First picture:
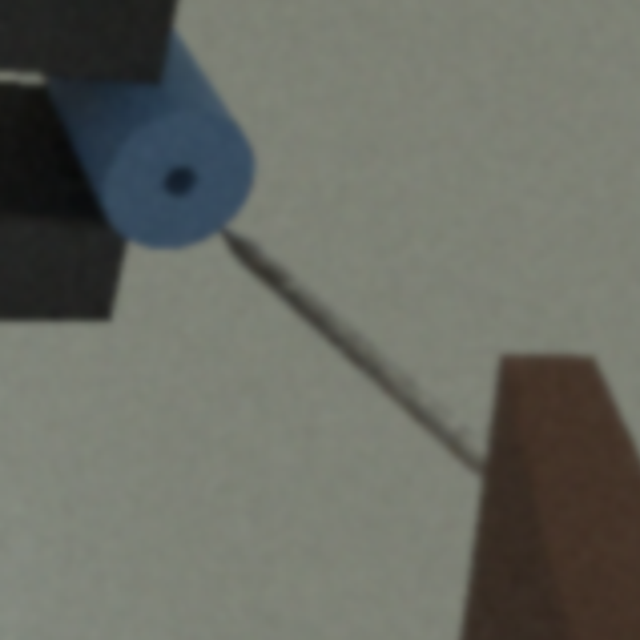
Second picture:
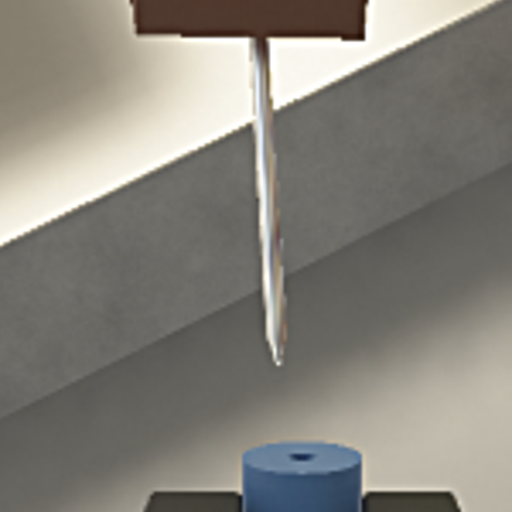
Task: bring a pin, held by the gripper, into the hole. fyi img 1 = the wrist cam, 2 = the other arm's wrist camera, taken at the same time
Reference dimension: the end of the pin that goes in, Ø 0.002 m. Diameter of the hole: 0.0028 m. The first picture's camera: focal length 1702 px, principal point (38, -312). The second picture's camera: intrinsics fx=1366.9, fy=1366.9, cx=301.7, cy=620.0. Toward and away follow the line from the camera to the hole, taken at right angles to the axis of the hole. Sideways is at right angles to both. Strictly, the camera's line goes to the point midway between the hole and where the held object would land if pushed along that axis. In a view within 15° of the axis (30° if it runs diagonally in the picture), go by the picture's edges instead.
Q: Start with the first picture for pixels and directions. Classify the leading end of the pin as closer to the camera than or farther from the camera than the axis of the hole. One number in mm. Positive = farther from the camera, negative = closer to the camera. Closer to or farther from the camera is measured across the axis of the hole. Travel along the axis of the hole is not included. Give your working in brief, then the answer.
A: The first picture: tip at (220, 228), hole at (180, 181)
The second picture: tip at (278, 365), hole at (302, 456)
Let g be the gap along the axis, d the offset away from the first picture's camera, and s the offset to the right in the first picture
s ≈ 0.9 mm
In the first picture it looks 4.3 mm out along the axis: 0.63 g + 0.78 d = 4.3
In the second picture it looks 9.3 mm out along the axis: 0.96 g + 0.16 d + 0.21 s = 9.3
Solving: g = 9.9 mm, d = -2.5 mm
So: -2.5
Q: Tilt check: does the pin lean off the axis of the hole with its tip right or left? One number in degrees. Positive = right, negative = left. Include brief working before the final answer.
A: Tip at (220, 228)
20 mm back along its center line: (402, 389)
If it were straight, that would be at (328, 416)
The difference has a component of 78.6 px right
At about 15.64 px/mm, that's 78.6 / 15.64 = 5.0 mm
Its back end leans asin(5.0 / 20) = 14° that way, so its tip points left
So: -14
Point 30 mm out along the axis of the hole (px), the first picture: (330, 449)
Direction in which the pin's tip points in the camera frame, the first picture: [-0.50, -0.26, 0.83]
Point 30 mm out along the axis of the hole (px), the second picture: (302, 159)
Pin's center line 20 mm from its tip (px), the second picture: (266, 165)
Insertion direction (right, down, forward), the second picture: [0.00, 0.93, 0.38]
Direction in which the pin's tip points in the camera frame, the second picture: [0.06, 0.99, 0.12]
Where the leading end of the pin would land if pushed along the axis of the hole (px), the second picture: (279, 458)
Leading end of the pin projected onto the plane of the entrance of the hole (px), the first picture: (177, 155)
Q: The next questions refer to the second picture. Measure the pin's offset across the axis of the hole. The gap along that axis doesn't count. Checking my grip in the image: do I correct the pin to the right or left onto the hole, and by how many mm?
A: Right, 2.4 mm
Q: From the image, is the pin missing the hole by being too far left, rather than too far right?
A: Yes
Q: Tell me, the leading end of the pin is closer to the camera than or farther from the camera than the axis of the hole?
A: Closer
